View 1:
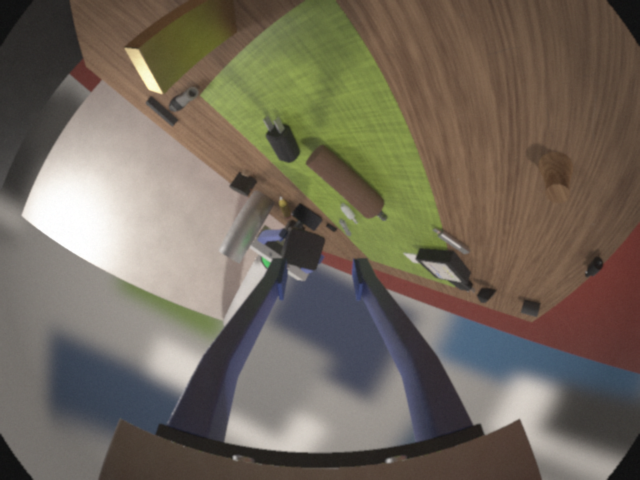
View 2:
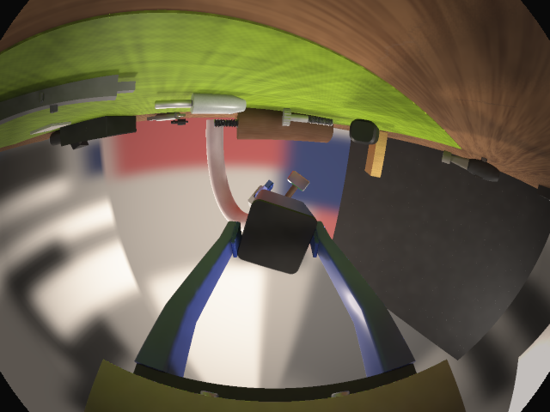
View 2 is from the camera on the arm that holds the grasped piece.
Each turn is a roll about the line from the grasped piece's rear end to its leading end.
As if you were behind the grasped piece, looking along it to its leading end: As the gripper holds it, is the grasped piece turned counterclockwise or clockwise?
Clockwise

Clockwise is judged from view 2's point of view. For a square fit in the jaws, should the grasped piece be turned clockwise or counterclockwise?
Counterclockwise

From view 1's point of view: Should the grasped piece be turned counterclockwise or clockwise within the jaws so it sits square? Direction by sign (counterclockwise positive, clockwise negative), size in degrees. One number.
-19
